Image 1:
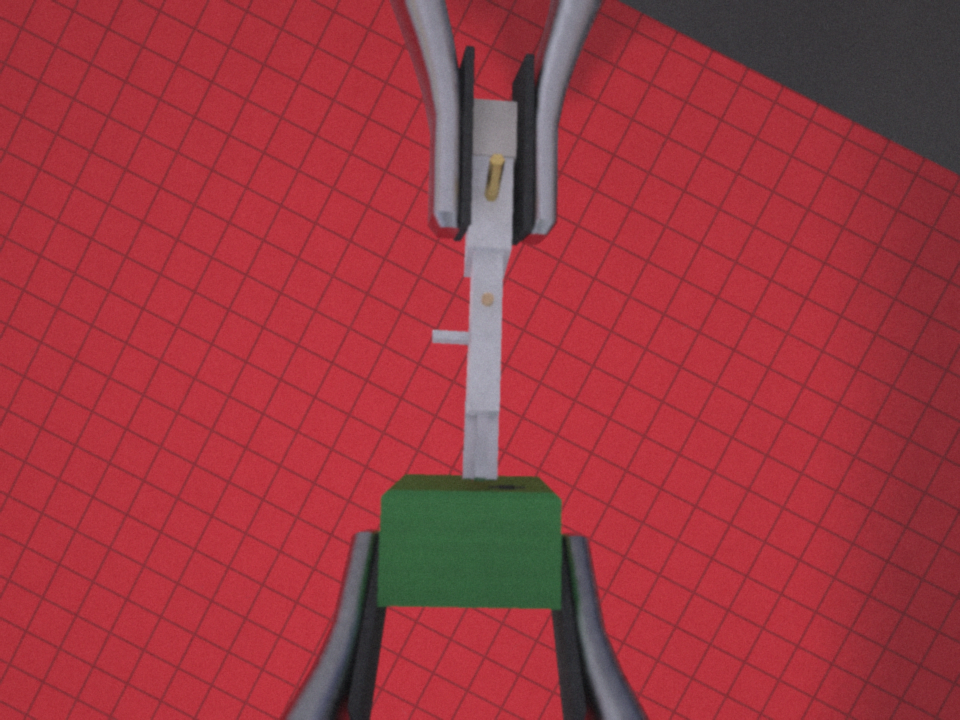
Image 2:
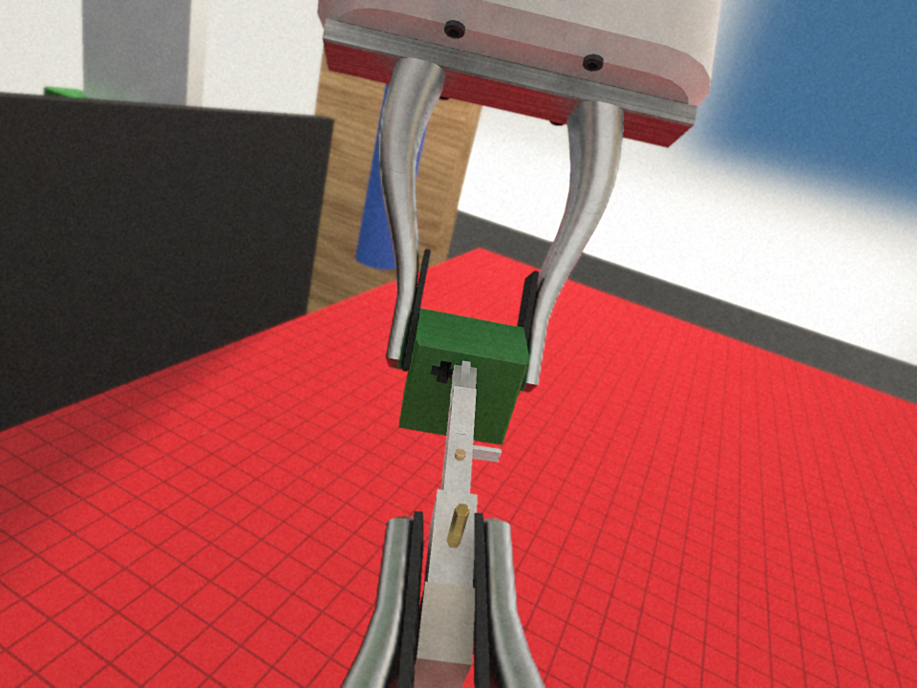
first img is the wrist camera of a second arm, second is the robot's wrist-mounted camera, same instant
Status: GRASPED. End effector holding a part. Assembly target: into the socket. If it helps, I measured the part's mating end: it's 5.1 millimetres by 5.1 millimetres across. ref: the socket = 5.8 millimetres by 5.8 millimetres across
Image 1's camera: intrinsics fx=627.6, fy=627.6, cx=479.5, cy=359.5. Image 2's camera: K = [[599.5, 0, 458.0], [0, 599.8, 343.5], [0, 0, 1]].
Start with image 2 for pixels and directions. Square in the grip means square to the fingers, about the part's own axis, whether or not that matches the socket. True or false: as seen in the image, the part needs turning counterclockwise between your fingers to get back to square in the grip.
True
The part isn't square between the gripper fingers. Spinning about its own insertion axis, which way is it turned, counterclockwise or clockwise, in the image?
clockwise
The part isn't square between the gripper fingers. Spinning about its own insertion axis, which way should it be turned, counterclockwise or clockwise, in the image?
counterclockwise
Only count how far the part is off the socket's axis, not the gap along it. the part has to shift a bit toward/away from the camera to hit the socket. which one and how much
away, 1.9 mm
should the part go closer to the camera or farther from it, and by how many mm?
farther from the camera, 1.9 mm
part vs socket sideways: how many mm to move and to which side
4.7 mm, left
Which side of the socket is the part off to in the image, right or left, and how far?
Right, 4.7 mm
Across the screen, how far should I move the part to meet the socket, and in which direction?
4.7 mm to the left
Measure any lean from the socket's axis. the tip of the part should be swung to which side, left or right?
left
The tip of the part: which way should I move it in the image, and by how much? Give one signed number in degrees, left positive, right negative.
3°
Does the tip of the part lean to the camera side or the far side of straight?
It leans to the camera side, by 12°.
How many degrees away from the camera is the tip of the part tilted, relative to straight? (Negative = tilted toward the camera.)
-12°
